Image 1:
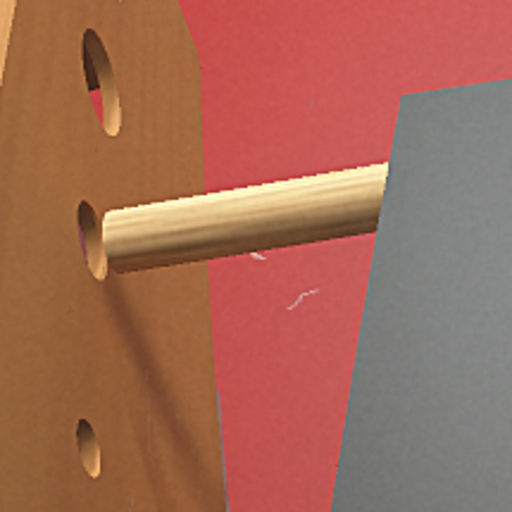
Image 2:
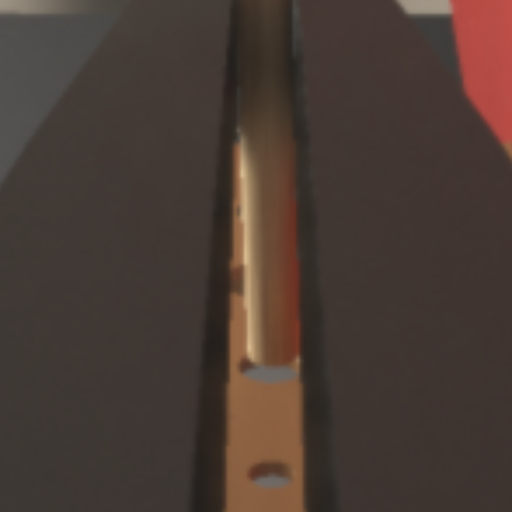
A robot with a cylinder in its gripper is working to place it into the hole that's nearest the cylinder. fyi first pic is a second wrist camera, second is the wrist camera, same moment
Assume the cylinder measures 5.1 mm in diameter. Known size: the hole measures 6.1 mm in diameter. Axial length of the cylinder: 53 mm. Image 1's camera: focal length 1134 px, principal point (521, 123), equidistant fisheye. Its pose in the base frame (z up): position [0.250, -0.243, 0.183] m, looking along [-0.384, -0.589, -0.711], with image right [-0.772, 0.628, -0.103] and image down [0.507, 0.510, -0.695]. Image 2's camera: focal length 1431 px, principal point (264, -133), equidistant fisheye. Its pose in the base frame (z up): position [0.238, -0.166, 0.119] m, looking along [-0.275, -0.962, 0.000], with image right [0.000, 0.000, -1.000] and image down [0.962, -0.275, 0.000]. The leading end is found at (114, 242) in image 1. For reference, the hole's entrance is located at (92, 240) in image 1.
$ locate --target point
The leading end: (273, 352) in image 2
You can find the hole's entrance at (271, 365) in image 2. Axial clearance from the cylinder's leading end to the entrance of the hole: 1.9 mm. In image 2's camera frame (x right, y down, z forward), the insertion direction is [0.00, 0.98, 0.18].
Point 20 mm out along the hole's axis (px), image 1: (327, 184)
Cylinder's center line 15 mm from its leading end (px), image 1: (291, 213)
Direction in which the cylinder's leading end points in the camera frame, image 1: [-0.98, 0.17, 0.01]
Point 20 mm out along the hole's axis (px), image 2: (271, 185)
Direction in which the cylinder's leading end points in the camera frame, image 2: [0.03, 0.96, 0.28]
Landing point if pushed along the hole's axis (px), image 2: (273, 368)
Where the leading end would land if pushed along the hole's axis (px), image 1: (93, 247)
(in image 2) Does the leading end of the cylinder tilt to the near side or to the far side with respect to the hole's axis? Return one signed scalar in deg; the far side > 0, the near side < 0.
+6
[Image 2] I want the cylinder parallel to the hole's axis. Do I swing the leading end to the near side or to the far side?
Near side
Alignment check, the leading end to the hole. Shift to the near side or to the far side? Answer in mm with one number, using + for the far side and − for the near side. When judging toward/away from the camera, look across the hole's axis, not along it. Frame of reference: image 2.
+1
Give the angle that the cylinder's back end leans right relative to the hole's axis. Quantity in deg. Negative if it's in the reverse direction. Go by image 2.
-2
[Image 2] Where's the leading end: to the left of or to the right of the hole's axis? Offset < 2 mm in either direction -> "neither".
neither
